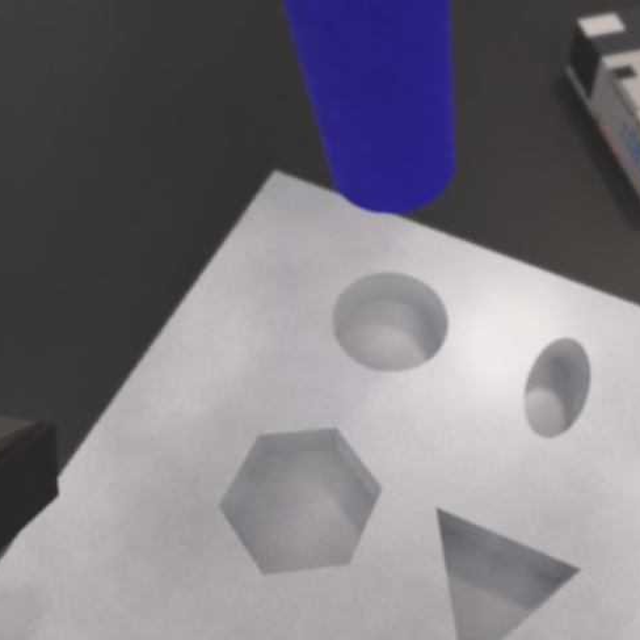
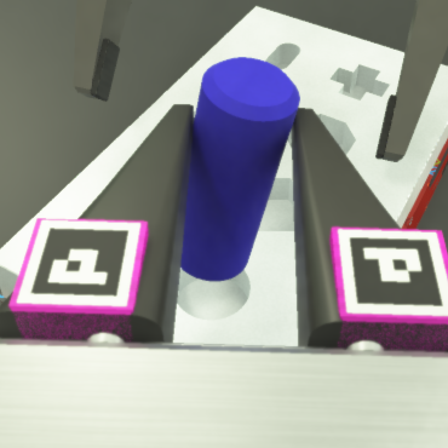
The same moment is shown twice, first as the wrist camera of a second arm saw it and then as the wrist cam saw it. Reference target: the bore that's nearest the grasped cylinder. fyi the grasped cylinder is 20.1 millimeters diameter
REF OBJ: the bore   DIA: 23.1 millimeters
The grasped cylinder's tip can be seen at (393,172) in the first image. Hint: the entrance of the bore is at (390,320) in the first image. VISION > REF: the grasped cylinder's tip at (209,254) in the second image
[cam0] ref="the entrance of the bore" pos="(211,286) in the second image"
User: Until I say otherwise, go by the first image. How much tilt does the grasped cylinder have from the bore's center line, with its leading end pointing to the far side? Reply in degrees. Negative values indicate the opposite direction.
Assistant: 3.2

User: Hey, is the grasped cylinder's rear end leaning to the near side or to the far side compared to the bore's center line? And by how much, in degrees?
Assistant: 3.2° to the near side

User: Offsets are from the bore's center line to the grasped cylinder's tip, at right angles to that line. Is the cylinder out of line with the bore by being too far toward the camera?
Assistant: No

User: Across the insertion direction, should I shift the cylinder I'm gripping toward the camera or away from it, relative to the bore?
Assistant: I should shift it toward the camera.

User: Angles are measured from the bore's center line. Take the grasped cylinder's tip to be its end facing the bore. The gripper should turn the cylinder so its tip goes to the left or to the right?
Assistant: So the tip goes to the left.

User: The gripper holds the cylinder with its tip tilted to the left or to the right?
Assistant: The tip is tilted to the right.

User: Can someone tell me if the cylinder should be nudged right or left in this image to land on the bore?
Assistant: It should be nudged right.

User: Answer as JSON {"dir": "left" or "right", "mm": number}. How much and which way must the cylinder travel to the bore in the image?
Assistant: {"dir": "right", "mm": 2}
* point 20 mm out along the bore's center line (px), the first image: (397,259)
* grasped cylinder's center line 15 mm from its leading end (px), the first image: (382,101)
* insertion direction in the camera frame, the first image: [-0.07, 0.47, 0.88]
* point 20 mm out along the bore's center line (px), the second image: (210,243)
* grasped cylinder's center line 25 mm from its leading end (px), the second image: (226,184)
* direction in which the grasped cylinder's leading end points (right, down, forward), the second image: [-0.20, 0.71, 0.68]
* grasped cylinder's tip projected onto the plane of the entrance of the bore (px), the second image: (210,318)
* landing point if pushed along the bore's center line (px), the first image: (384,274)

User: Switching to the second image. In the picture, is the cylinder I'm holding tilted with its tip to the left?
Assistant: Yes
